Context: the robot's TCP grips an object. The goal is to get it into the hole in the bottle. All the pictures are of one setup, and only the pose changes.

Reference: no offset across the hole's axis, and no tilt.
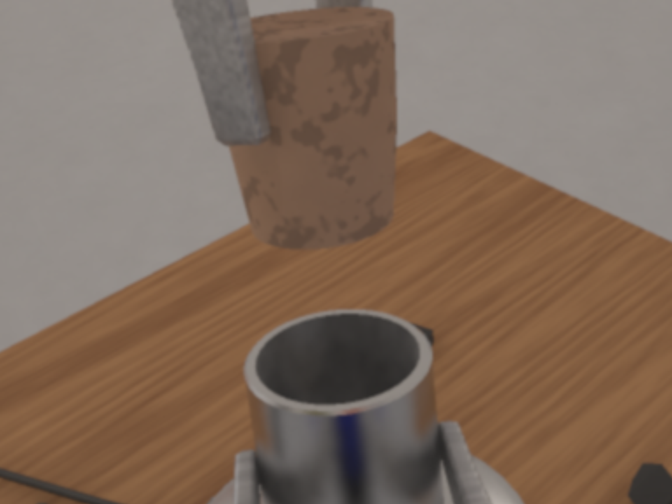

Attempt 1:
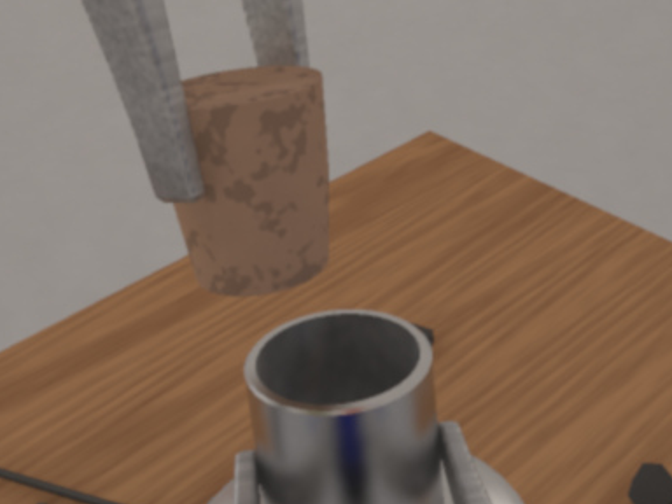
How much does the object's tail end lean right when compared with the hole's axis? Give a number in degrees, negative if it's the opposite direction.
-1

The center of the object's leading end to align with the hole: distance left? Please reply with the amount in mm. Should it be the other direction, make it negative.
-9

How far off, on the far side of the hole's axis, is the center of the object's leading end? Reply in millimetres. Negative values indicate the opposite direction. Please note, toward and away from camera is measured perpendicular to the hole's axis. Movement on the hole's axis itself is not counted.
6

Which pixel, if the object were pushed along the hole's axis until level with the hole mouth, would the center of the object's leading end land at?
(272, 339)

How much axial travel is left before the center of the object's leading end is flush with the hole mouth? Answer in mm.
12 mm

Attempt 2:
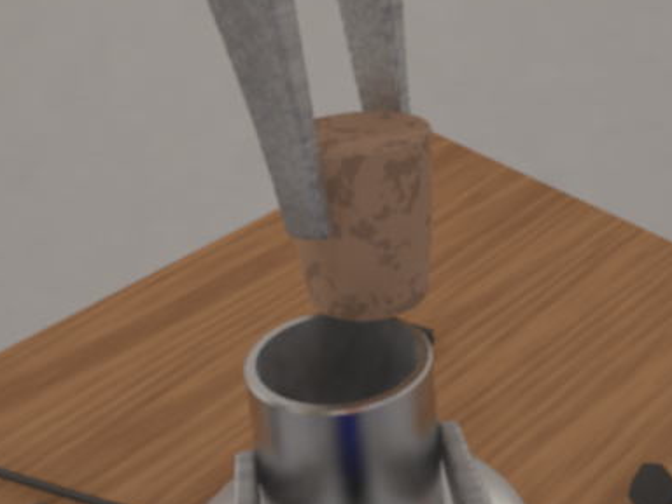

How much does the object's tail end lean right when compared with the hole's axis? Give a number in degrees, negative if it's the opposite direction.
0

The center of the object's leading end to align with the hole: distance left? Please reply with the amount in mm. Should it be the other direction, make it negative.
6

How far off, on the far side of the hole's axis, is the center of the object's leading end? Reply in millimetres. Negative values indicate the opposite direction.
18

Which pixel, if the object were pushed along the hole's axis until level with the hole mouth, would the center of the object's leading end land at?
(368, 291)

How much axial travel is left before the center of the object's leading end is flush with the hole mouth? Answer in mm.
0 mm
